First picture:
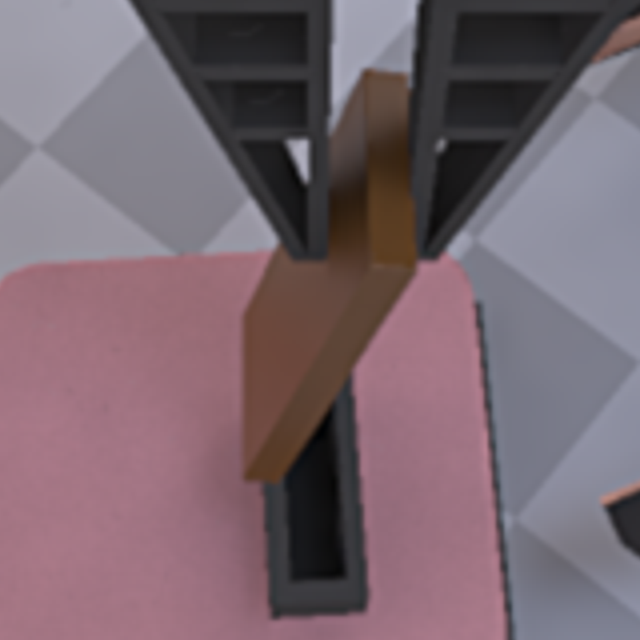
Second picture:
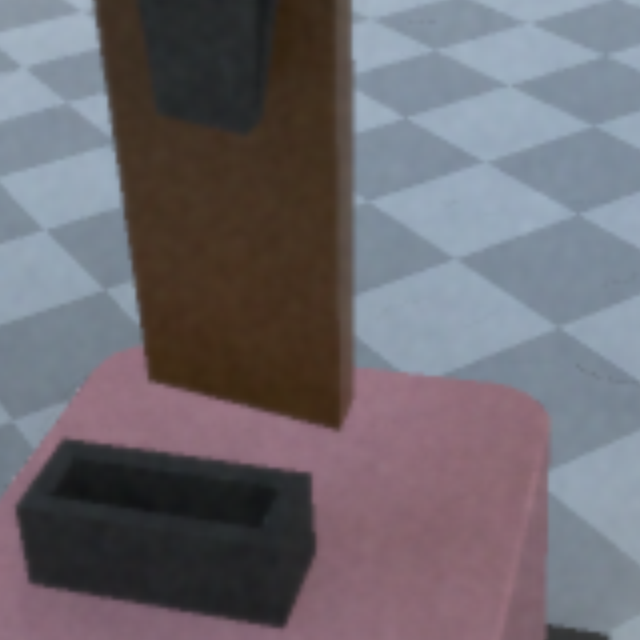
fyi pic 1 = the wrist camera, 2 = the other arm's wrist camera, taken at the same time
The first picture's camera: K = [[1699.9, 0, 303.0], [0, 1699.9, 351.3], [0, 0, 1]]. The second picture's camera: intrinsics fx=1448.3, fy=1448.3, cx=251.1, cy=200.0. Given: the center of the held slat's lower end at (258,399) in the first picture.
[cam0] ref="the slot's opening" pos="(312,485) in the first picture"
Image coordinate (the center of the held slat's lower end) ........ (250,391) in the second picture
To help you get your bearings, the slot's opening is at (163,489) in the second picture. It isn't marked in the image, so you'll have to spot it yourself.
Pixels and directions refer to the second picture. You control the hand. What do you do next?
Swing the held slat's back end 15° farther from the camera, pivoting on its leading end. Turn it 4° counterclockwise, as seen from its back end. Move the held slat 8.9 mm left and 1.9 mm closer to the camera. Then slide it straight in.
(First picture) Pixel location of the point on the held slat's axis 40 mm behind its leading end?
(363,214)
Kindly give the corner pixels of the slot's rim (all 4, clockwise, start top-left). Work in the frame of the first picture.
(279,395), (333,392), (346,577), (290,581)
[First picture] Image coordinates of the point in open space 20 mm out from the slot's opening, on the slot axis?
(315,435)
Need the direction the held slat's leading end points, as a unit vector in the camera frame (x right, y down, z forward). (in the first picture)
[-0.24, 0.41, 0.88]
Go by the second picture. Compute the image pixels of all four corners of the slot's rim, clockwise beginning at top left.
(75,455), (279,485), (259,526), (48,494)
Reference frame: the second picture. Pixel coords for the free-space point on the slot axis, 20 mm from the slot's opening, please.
(139,305)
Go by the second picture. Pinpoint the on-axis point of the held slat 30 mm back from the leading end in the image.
(231,140)
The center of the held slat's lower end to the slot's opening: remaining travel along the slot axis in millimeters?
8.5 mm
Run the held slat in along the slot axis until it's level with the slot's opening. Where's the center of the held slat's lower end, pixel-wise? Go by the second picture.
(256,465)
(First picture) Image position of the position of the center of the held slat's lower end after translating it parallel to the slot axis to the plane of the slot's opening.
(260,421)
